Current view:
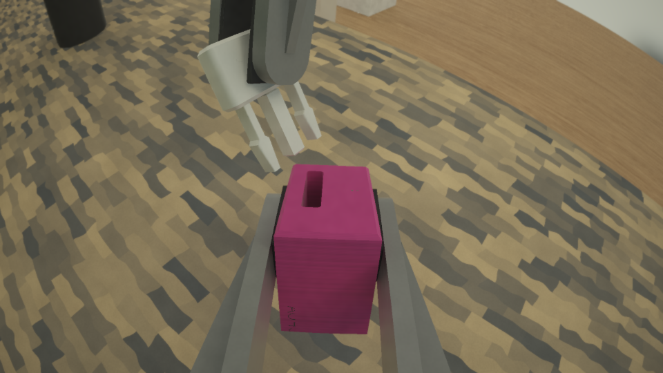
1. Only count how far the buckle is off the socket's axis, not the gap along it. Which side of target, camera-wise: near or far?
Near.
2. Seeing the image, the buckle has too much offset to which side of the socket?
The left
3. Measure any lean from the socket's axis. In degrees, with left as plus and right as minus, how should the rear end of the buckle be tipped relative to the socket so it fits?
-23.3°
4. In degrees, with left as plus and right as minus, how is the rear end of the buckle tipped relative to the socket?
+23.3°
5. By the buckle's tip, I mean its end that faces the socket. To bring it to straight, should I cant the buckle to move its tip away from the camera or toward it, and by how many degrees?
Tip away from the camera, 3.3°
